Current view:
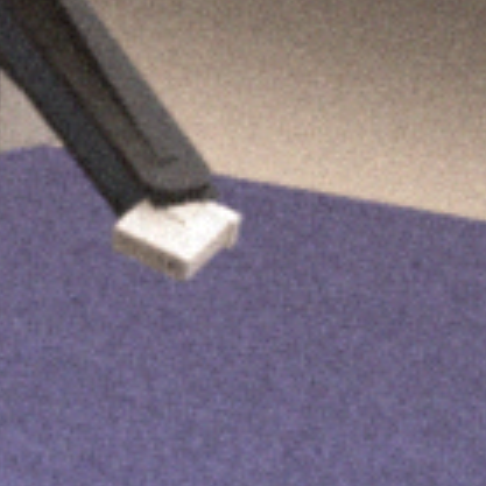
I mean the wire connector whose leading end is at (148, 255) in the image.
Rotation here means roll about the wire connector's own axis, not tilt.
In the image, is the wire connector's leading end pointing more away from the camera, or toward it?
Toward
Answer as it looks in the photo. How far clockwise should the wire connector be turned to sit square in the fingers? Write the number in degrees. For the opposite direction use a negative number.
-7
